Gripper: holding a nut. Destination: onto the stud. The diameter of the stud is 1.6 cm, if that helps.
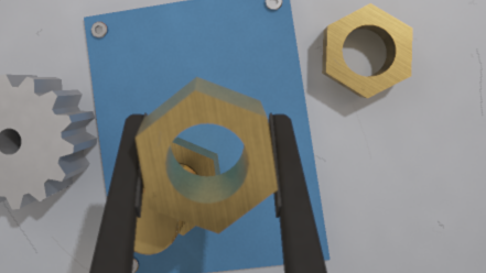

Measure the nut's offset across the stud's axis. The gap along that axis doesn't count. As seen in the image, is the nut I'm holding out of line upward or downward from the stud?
upward
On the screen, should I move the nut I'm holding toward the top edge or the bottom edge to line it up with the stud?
bottom
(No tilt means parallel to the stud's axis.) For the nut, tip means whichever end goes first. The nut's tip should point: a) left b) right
b
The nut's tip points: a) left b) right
a
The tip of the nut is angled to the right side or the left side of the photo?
It is angled to the left side.
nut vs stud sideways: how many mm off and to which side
15.7 mm, right
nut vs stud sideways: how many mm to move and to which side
15.7 mm, left
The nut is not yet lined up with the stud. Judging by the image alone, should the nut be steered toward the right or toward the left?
Toward the left
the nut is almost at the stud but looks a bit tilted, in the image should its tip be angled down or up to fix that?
its tip should be angled down.
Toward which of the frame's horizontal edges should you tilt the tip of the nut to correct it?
Toward the bottom edge
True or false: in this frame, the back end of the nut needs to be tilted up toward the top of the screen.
True
